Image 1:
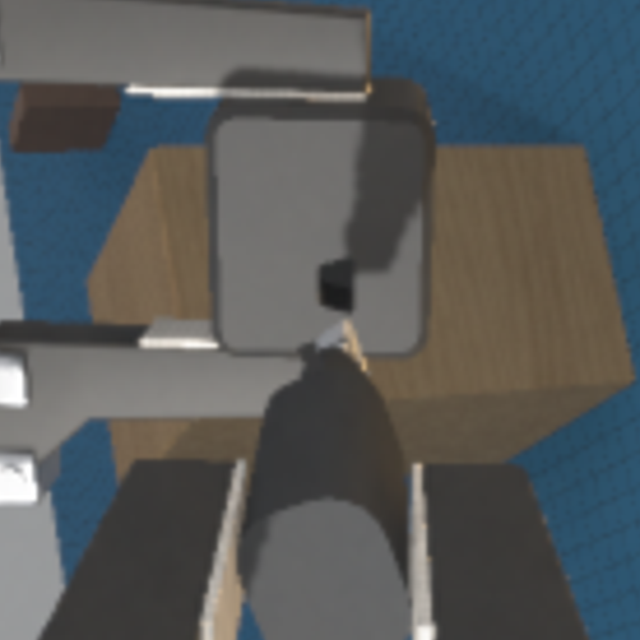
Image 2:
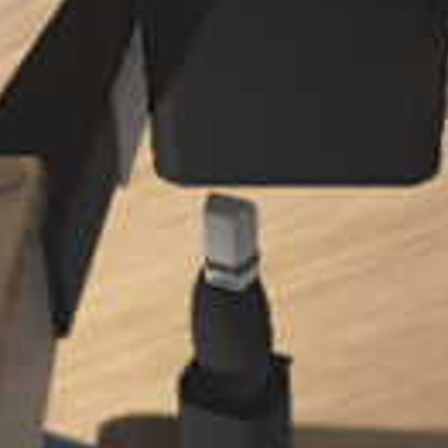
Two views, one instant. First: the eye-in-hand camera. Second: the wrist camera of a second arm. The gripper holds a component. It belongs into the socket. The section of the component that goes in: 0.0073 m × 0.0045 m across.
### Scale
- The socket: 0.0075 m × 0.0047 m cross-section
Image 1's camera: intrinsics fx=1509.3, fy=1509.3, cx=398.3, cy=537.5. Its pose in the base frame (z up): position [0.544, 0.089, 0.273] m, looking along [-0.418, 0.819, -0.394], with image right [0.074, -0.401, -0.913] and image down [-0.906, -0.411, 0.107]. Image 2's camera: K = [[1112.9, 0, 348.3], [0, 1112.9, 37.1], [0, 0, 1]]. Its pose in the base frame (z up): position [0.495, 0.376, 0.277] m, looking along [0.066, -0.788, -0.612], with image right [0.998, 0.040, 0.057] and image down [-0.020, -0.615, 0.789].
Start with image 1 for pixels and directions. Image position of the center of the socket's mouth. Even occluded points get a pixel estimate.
[335, 285]

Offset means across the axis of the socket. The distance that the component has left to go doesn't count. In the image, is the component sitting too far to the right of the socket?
Yes

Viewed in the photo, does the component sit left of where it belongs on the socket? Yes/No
No

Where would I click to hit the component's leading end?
[341, 349]

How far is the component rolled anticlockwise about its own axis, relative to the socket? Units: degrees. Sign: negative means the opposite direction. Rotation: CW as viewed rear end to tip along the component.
20

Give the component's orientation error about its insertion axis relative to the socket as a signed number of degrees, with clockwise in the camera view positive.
-20°

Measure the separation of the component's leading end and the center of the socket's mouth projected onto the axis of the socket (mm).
14 mm

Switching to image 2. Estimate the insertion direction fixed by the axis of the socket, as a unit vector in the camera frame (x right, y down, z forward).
[0.01, -0.87, -0.49]

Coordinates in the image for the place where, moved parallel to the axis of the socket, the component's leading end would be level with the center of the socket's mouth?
[220, 110]

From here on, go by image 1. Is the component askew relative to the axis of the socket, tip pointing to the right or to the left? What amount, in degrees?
0°

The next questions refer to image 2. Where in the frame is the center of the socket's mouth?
[252, 114]

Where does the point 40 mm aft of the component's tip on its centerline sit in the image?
[235, 422]

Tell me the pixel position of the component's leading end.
[225, 204]

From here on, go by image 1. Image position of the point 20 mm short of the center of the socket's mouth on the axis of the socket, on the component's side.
[331, 331]

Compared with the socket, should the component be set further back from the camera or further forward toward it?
Further forward

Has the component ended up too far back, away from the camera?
Yes

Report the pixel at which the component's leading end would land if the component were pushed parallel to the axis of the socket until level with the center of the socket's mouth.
[343, 315]

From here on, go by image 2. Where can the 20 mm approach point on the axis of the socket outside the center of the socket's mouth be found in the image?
[256, 243]

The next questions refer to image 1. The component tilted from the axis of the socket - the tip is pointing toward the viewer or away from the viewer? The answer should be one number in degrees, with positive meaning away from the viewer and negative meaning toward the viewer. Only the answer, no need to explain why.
0

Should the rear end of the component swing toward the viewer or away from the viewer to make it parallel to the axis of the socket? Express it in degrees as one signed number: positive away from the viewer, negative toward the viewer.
0

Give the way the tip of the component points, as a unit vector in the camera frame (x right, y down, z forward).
[-0.01, -0.42, 0.91]

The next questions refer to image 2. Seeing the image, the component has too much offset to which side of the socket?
The left
